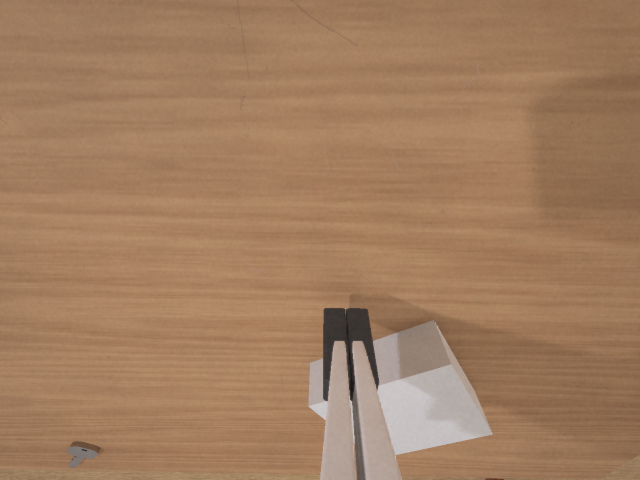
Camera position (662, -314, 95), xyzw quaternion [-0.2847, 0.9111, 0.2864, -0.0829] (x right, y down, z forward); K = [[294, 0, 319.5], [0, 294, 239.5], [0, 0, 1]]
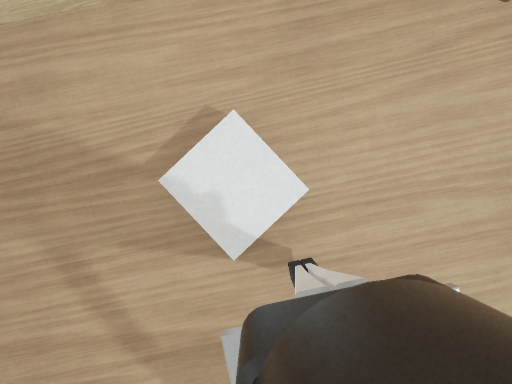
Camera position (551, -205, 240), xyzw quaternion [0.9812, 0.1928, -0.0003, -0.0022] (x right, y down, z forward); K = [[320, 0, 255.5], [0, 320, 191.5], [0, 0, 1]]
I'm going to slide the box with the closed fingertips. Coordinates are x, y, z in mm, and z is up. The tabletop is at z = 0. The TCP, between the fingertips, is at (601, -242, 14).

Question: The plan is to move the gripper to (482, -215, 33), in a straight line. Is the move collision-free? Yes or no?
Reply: No

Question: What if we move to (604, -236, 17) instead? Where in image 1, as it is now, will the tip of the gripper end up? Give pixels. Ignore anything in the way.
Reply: (331, 327)
